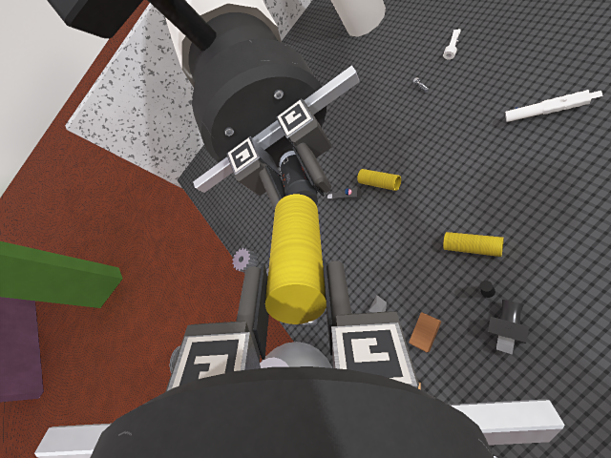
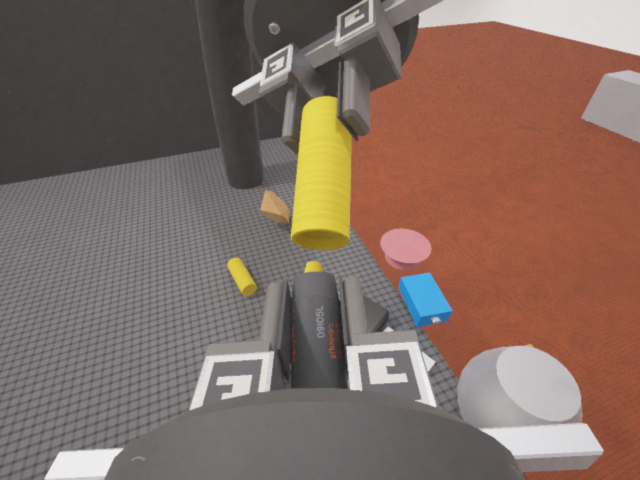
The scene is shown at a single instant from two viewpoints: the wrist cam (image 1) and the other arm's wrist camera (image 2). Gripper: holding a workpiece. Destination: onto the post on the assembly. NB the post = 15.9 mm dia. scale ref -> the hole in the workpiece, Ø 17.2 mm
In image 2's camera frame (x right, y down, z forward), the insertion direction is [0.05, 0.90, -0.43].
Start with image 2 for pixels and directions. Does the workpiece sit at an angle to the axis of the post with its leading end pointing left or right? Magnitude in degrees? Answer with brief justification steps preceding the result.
Leading end at [320, 240]
50 mm back along its center line: [326, 125]
If it were straight, that would be at [313, 131]
The difference has a component of 13.2 px right
At about 2.46 px/mm, that's 13.2 / 2.46 = 5.4 mm
Its back end leans asin(5.4 / 50) = 6° that way, so its leading end points left
So: 6 deg left

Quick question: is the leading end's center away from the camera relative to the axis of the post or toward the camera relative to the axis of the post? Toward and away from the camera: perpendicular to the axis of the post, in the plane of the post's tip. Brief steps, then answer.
Image 2: leading end at [320, 240], post at [313, 263]
Image 1: leading end at [296, 212], post at [305, 208]
Let g be the gap along the axis, d the offset away from image 2's camera, and s the offset to the right in image 2
s ≈ 2.7 mm
In image 2 it looks 7.8 mm out along the axis: 0.93 g - 0.37 d = 7.8
In image 1 it looks 0.6 mm out along the axis: 0.56 g + 0.76 d + 0.34 s = 0.6
Solving: g = 6.4 mm, d = -5.1 mm
So: toward
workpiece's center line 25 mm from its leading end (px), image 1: [296, 246]
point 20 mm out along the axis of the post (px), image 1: [312, 232]
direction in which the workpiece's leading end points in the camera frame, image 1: [-0.02, -0.60, 0.80]
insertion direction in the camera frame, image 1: [-0.15, -0.59, 0.79]
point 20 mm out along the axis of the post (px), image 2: [311, 214]
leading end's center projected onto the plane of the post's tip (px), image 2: [321, 257]
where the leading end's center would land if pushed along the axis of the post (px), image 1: [294, 205]

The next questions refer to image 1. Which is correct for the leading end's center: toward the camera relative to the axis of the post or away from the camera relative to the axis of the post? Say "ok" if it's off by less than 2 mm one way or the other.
toward

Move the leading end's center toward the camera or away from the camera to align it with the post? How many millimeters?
3.4 mm away
